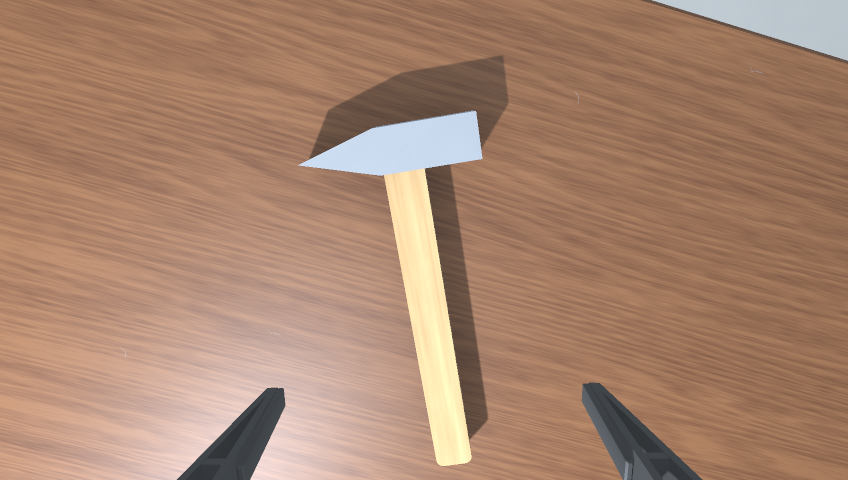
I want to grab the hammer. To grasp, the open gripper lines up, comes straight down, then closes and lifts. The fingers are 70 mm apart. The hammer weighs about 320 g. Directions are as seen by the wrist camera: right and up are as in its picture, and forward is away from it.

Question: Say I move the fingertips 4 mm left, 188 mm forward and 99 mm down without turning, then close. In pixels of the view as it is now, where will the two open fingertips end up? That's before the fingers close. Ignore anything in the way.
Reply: (362, 463) and (477, 461)

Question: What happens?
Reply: The fingers miss it, and close on air.

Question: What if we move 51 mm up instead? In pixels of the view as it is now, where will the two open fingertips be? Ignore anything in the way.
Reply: (285, 180) and (581, 174)

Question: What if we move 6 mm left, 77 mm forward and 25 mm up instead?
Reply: (324, 271) and (505, 268)
